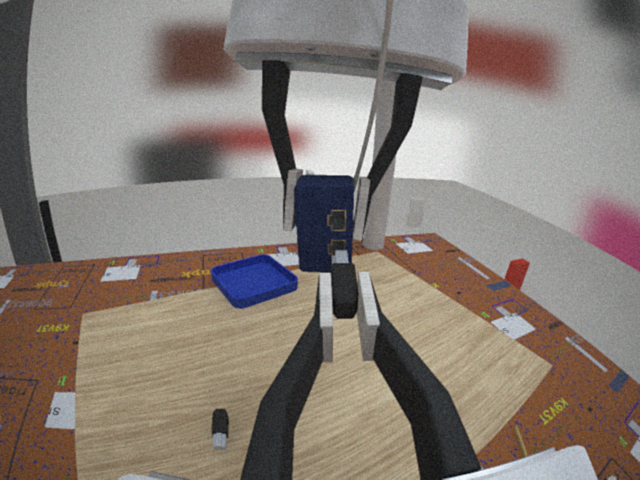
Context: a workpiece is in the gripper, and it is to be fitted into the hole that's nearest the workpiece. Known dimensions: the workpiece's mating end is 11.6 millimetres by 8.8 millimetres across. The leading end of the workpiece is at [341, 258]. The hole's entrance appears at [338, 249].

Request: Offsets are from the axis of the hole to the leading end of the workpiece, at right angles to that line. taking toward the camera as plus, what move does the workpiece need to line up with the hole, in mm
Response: +3 mm
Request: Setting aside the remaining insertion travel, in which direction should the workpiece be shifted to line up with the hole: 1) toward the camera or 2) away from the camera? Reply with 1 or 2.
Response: 1
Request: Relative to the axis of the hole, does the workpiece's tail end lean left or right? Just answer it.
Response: Right
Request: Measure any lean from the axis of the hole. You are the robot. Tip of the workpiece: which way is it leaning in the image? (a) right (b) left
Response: b
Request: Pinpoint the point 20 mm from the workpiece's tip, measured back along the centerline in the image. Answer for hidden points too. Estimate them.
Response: [342, 279]
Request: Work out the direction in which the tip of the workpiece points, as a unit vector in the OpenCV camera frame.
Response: [0.00, -0.53, 0.85]
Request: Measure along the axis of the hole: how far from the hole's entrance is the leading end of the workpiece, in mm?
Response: 5 mm
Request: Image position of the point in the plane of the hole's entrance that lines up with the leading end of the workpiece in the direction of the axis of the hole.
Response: [341, 253]
